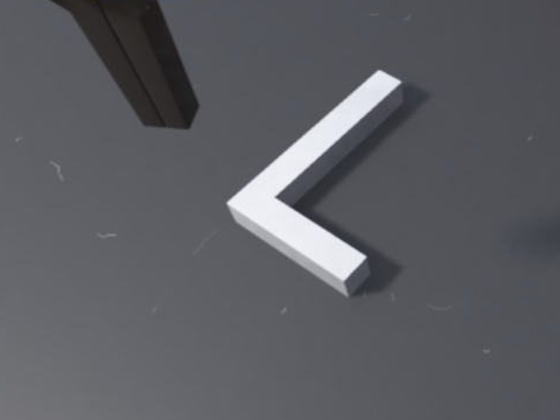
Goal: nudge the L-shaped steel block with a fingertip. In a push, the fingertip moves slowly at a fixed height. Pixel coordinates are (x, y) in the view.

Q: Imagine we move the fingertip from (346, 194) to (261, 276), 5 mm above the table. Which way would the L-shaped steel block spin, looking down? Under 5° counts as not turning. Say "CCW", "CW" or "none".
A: CW
